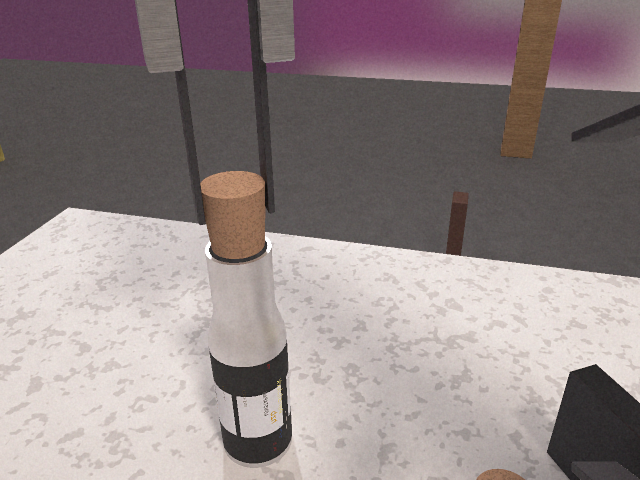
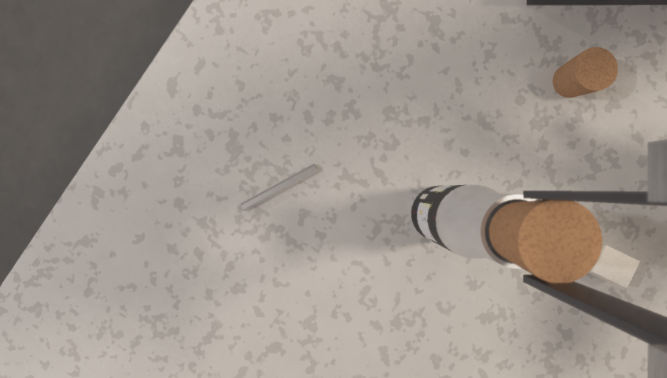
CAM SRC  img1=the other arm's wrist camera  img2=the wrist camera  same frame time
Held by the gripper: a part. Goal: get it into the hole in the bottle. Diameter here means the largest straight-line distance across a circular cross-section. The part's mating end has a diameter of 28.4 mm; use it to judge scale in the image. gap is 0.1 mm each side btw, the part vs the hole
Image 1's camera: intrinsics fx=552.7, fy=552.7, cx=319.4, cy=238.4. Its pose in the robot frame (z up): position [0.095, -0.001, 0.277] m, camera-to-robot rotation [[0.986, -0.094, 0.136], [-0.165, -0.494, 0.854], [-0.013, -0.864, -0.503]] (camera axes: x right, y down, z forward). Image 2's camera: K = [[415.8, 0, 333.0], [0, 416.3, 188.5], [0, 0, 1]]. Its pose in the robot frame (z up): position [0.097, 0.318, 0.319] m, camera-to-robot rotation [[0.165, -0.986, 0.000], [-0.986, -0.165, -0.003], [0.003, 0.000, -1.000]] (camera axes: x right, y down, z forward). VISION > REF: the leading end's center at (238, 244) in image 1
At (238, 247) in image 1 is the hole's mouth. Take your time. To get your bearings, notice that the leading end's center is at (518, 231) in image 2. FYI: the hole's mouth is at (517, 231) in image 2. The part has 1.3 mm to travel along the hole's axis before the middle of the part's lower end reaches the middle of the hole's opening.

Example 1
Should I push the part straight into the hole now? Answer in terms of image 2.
Yes. It's lined up and straight, so guide it straight in.
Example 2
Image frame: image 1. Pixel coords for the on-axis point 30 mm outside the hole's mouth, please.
(232, 191)
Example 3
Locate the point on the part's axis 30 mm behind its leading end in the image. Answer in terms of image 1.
(232, 189)
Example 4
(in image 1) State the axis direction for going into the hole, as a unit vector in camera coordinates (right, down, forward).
[0.01, 0.86, 0.50]
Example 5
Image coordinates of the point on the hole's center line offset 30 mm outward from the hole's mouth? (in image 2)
(554, 240)
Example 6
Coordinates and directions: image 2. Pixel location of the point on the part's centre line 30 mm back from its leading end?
(556, 240)
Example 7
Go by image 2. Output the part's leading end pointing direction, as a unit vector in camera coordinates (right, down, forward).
[-0.01, 0.00, 1.00]
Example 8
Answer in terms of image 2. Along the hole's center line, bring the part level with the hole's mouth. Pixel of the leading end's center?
(517, 231)
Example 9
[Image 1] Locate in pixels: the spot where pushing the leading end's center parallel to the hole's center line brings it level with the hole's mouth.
(238, 247)
